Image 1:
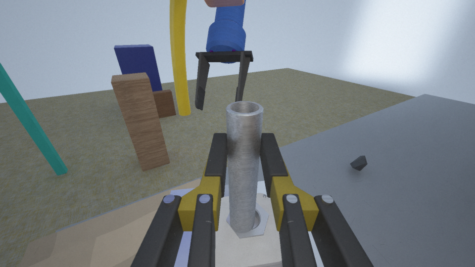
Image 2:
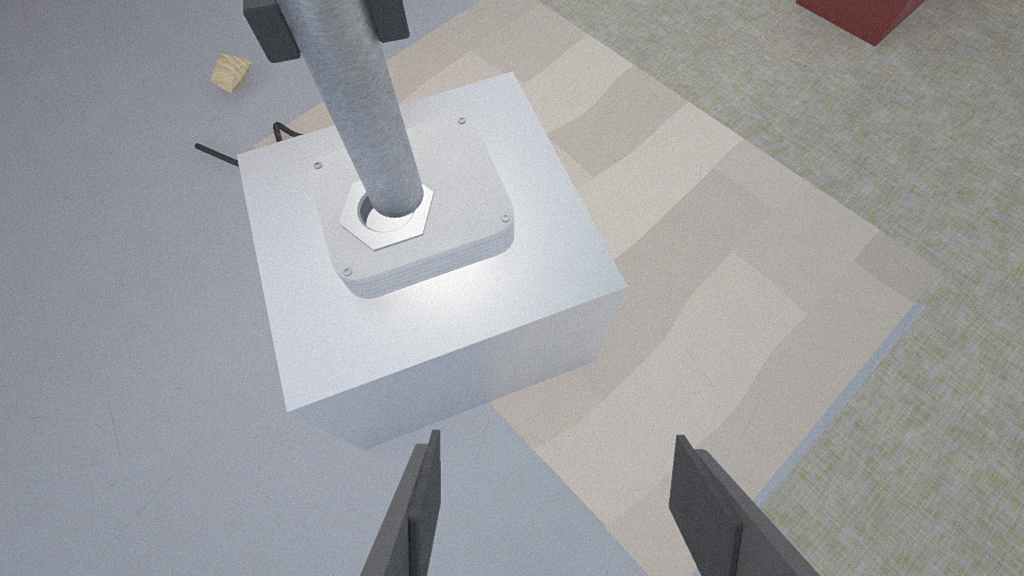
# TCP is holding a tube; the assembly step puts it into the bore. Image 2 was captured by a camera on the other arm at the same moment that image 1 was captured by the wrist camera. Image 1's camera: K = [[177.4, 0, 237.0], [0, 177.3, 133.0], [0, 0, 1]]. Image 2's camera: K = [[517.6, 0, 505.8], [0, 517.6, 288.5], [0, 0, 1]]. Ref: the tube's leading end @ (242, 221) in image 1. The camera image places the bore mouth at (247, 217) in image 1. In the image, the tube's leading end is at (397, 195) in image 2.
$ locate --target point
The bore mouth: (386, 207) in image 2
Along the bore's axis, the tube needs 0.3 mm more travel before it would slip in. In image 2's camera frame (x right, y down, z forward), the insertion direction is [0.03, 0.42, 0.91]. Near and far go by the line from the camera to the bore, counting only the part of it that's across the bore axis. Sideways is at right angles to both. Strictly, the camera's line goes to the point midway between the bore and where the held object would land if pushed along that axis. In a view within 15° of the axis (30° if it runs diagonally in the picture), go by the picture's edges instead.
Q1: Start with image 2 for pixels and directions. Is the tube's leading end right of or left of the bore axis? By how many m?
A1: Right, 0.006 m
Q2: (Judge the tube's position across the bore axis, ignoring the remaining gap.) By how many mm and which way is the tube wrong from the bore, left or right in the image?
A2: 6 mm right
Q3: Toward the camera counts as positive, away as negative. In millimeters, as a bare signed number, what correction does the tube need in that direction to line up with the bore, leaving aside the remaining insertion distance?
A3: 4
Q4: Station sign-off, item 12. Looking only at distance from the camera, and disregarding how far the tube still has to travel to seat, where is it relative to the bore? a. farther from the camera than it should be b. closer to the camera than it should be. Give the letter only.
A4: a
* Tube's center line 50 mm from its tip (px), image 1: (242, 184)
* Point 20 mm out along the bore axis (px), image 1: (248, 203)
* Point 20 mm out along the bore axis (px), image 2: (374, 179)
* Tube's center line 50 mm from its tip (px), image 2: (366, 114)
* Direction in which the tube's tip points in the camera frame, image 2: [0.03, 0.42, 0.91]
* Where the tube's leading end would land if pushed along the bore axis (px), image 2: (397, 196)
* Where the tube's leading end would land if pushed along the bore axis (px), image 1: (242, 221)
